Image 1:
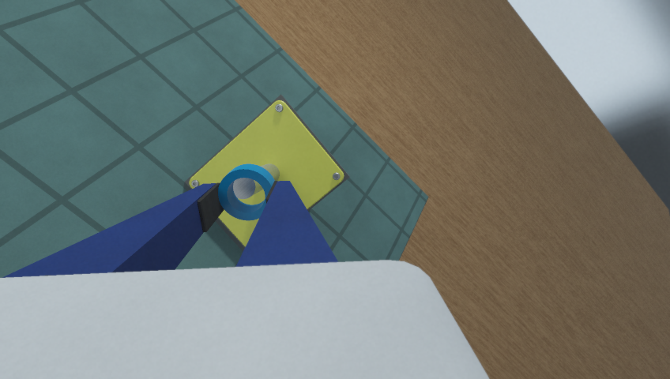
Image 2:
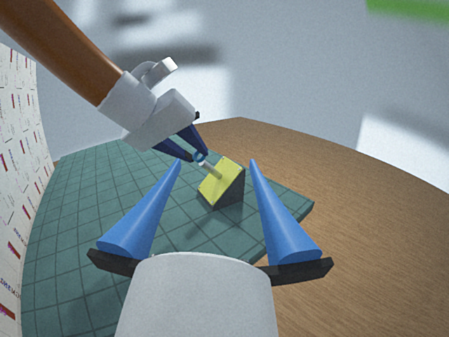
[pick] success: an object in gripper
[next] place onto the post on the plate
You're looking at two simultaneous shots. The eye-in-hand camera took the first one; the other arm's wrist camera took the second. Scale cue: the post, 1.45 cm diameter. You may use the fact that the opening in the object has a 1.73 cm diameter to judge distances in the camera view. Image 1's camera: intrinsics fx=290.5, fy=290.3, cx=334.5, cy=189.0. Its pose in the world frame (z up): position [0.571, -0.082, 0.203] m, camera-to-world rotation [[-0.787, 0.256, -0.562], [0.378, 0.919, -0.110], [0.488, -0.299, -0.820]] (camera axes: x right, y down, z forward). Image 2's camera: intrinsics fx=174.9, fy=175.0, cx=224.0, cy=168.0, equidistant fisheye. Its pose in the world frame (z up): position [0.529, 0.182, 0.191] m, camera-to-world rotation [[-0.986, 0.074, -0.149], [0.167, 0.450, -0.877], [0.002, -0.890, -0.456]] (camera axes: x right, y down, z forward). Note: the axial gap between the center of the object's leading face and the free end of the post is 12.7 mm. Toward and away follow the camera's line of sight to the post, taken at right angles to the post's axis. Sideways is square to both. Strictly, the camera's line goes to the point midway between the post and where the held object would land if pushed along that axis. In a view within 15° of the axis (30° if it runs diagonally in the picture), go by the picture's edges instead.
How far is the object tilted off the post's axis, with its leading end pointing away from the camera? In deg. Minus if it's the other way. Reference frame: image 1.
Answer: +1
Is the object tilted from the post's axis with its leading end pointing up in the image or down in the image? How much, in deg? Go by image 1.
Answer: 11° up
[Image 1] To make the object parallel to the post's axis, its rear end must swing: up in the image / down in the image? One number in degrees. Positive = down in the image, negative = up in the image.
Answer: -11
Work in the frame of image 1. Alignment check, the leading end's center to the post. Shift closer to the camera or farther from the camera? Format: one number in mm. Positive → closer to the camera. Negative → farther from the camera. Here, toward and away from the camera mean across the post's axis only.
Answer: -8.5
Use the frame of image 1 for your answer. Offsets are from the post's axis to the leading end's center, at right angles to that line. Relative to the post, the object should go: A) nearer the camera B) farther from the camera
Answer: B
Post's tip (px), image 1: [242, 186]
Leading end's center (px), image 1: [250, 188]
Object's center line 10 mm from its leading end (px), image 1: [246, 195]
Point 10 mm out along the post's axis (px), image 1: [235, 189]
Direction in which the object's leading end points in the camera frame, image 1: [-0.05, -0.33, 0.94]
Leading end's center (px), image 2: [200, 156]
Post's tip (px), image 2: [201, 162]
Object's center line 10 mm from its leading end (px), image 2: [197, 154]
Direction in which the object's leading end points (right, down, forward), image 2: [0.49, 0.39, 0.78]
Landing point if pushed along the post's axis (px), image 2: [205, 160]
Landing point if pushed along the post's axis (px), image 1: [258, 184]
